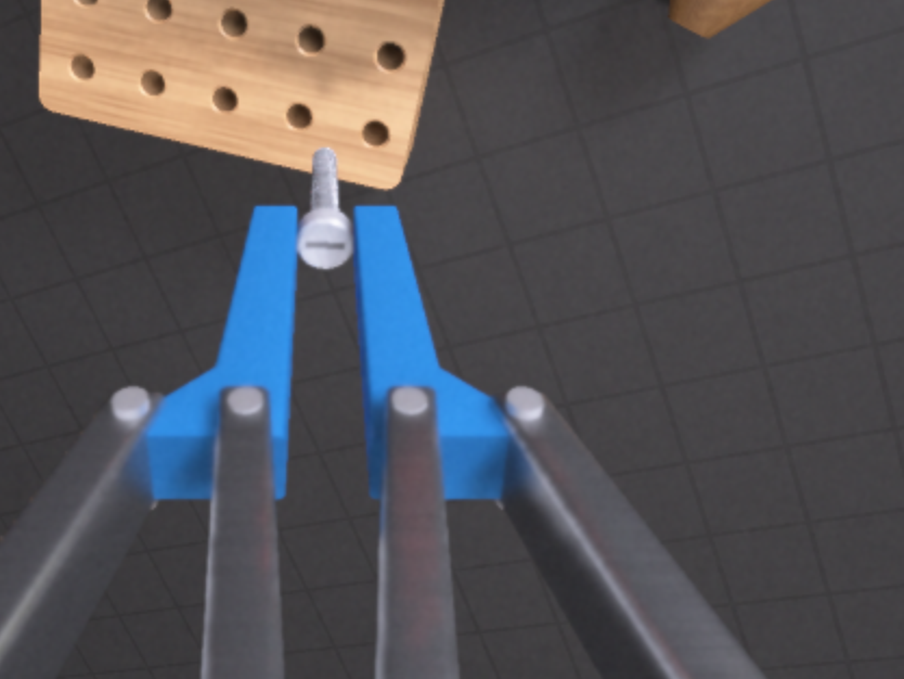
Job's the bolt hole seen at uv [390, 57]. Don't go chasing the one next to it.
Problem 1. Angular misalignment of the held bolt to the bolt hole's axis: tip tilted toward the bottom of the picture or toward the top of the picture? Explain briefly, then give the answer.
Tip at (324,158)
30 mm back along its center line: (325,217)
If it were straight, that would be at (293,204)
The difference has a component of 11.4 px toward the bottom of the picture
At about 4.39 px/mm, that's 11.4 / 4.39 = 2.6 mm
Its tail end leans asin(2.6 / 30) = 5° that way, so its tip points toward the top of the picture
=> Up
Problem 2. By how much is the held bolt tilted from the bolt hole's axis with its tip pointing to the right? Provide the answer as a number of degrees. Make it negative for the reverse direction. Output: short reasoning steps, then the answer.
Tip at (324,158)
30 mm back along its center line: (325,217)
If it were straight, that would be at (293,204)
The difference has a component of 30.2 px to the right
At about 4.65 px/mm, that's 30.2 / 4.65 = 6.5 mm
Its tail end leans asin(6.5 / 30) = 13° that way, so its tip points to the left
=> -13
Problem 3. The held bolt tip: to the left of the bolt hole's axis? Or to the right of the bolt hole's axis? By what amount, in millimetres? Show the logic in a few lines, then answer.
Tip at (324,158), bolt hole at (390,57)
Gap along the axis ≈ 35.0 mm
Pushed straight in, it lands at (350,117)
Its miss has a component of 38.0 px to the left
Scale that way ≈ 3.56 px/mm
Offset = 38.0 / 3.56 = 10.7 mm
=> Left, 10.7 mm
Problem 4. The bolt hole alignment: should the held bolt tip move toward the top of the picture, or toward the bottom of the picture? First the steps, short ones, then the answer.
Tip at (324,158), bolt hole at (390,57)
Gap along the axis ≈ 35.0 mm
Pushed straight in, it lands at (350,117)
Its miss has a component of 62.5 px toward the bottom of the picture
Scale that way ≈ 3.5 px/mm
Offset = 62.5 / 3.5 = 17.9 mm
=> Up
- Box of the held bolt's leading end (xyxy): [312, 147, 336, 168]
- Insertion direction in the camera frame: [0.22, -0.34, 0.92]
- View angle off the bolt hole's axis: 14 deg
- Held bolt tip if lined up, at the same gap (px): (369,89)
